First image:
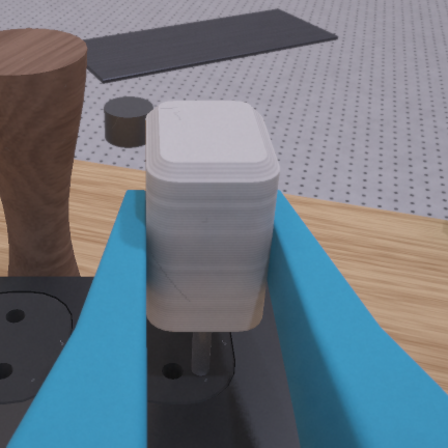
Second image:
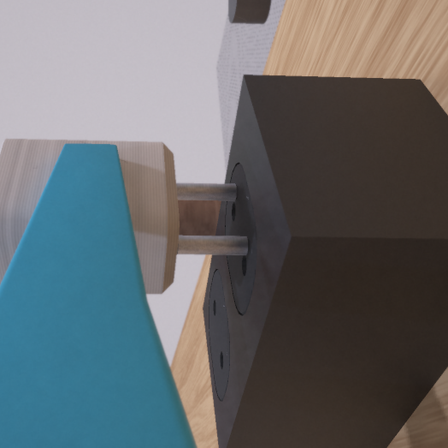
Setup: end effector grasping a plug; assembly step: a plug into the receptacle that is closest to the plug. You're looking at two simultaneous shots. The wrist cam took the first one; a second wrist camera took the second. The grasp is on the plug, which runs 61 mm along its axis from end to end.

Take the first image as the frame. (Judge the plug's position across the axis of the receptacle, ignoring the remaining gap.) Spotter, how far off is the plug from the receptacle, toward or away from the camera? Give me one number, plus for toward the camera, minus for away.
-0.6 mm
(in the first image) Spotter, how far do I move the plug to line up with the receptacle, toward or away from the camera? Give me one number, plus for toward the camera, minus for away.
+0.6 mm
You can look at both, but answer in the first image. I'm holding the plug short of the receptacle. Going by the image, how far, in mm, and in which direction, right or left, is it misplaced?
6.6 mm, right
